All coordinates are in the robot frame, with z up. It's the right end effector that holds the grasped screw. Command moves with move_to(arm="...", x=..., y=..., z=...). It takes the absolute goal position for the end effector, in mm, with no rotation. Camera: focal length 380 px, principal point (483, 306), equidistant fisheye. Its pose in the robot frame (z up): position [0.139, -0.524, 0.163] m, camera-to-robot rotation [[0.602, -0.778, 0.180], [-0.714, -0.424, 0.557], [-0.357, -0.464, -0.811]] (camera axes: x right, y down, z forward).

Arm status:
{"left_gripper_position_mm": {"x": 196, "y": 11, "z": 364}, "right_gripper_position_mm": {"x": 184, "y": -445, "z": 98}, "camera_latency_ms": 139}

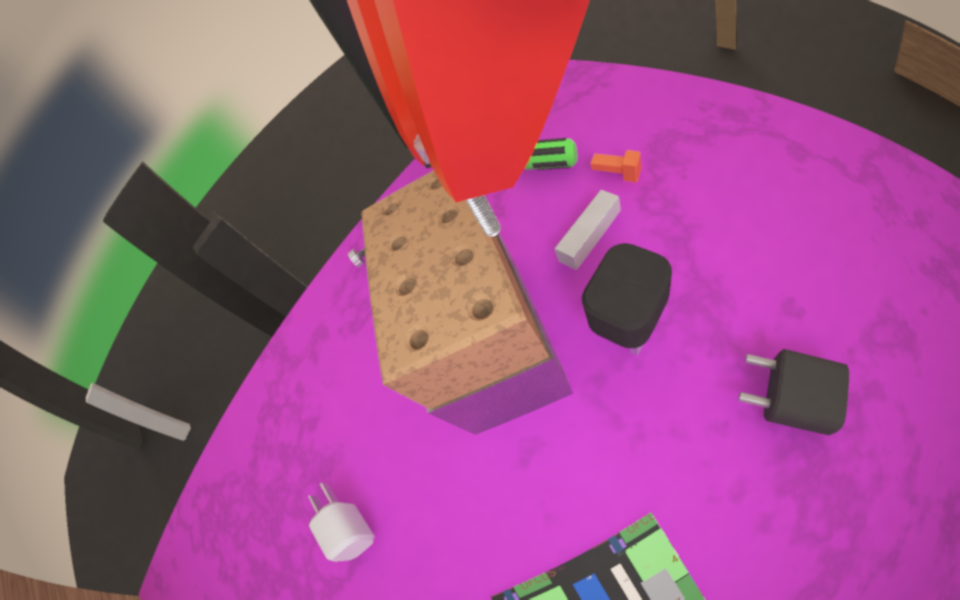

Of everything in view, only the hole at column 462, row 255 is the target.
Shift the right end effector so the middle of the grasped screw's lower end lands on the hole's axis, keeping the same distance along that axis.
move_to(arm="right", x=173, y=-436, z=98)
